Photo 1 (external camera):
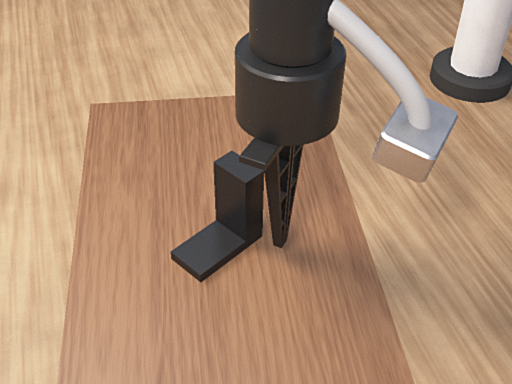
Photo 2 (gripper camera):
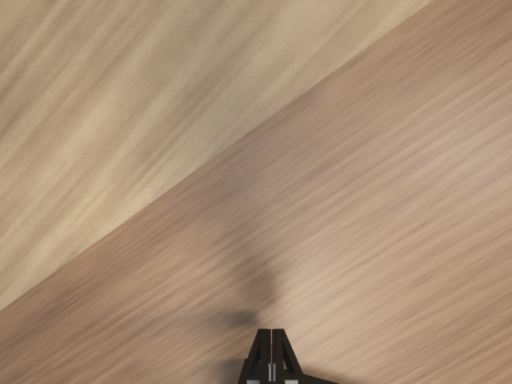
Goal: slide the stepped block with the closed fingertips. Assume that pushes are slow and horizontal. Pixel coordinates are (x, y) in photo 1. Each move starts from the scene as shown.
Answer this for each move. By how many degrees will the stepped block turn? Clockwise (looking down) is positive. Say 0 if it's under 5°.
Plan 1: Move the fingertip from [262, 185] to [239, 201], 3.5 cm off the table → 0
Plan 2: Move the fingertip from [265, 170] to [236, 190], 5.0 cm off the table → 0
